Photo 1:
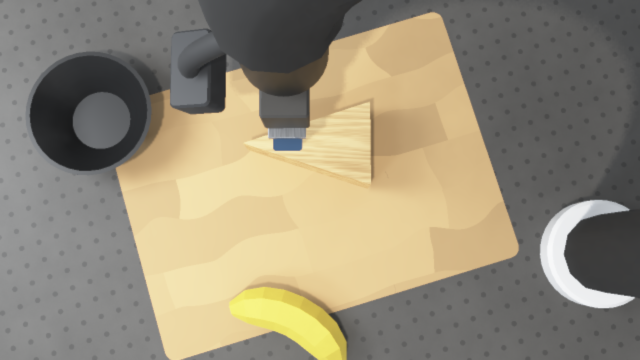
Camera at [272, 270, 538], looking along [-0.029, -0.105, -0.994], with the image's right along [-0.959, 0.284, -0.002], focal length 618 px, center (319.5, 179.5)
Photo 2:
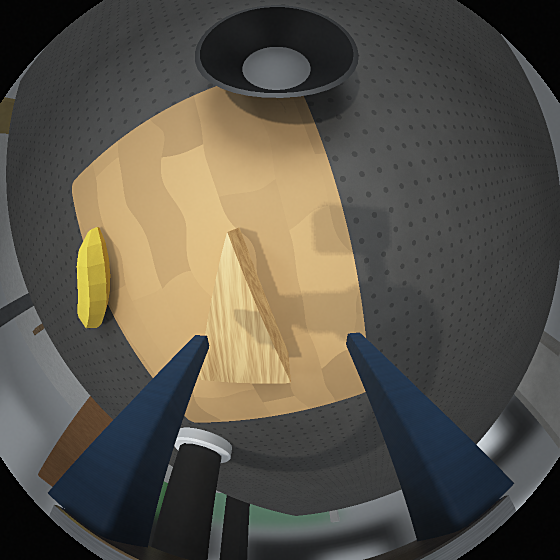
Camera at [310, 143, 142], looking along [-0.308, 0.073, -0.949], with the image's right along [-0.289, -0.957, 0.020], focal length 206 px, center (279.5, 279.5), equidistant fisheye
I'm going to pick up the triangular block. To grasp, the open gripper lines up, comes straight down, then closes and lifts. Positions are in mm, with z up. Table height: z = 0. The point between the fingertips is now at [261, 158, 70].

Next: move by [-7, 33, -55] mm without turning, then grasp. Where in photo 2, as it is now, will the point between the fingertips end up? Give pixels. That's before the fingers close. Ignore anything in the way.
[235, 315]

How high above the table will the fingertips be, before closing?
15 mm

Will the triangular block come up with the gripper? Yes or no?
Yes

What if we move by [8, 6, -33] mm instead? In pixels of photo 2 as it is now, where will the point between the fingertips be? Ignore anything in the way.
[263, 299]

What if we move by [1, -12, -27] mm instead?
[297, 305]

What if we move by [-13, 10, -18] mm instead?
[265, 345]

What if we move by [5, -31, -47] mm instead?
[322, 277]
